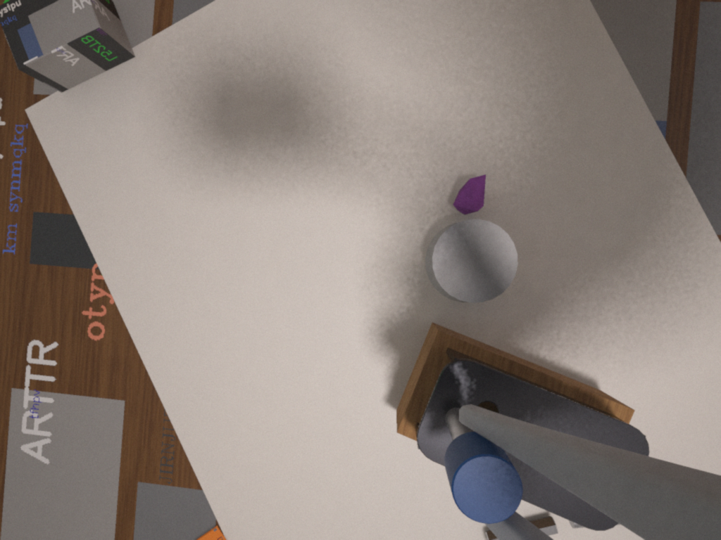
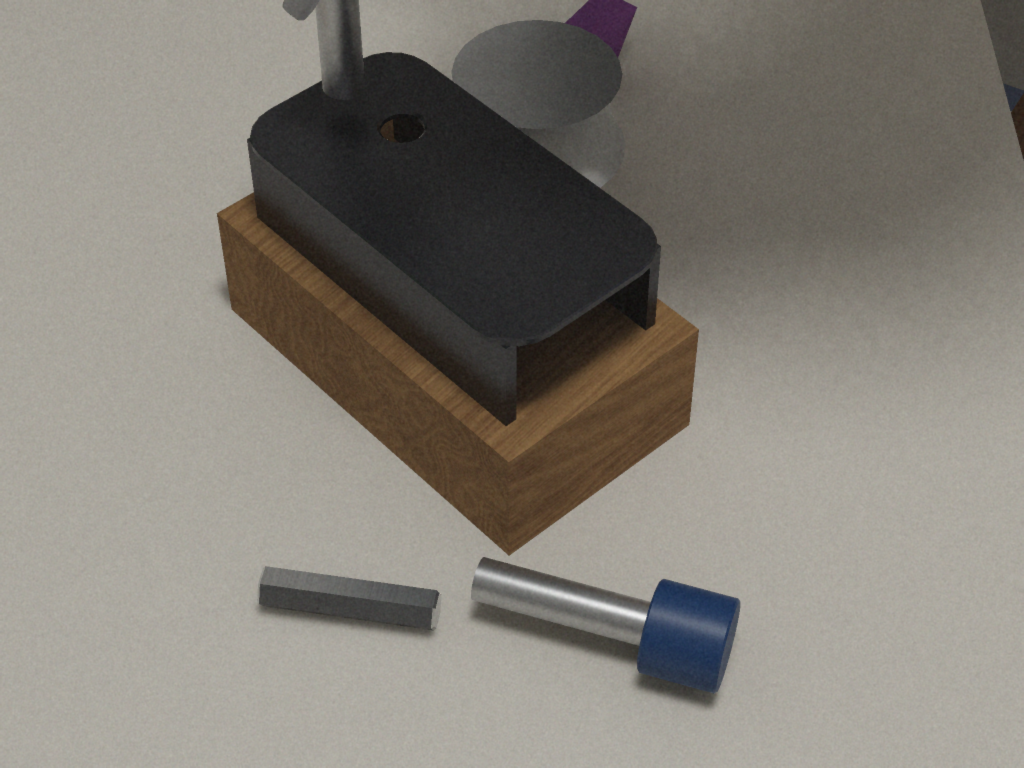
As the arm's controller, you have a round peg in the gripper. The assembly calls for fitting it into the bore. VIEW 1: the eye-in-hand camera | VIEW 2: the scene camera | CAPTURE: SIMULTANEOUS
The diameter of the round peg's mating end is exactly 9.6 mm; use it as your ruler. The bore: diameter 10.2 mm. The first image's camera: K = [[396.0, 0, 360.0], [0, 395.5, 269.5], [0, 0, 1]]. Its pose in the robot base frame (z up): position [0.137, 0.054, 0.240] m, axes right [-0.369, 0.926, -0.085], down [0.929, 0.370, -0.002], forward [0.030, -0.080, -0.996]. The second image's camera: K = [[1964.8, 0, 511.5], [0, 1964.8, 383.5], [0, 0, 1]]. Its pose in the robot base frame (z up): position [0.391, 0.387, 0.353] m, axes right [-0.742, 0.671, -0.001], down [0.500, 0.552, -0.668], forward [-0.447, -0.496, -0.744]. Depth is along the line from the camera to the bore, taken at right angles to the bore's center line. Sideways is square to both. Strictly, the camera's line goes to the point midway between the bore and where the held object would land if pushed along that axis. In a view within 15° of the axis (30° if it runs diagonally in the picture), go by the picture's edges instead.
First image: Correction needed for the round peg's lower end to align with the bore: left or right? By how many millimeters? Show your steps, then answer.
Tip at [456, 418], bore at [487, 413]
Gap along the axis ≈ 6.7 mm
Pushed straight in, it lands at [454, 413]
Its miss has a component of 29.2 px left
Scale that way ≈ 2.25 px/mm
Offset = 29.2 / 2.25 = 13.0 mm
=> 13.0 mm right
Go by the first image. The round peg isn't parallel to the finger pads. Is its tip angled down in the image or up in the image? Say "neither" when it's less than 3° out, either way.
neither
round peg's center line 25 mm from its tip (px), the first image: [467, 444]
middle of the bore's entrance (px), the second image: [402, 126]
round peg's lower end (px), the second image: [343, 85]
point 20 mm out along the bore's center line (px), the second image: [398, 56]
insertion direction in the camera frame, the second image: [0.00, 0.67, 0.74]
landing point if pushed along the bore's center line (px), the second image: [345, 108]
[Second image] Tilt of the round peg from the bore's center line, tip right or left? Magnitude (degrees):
0°
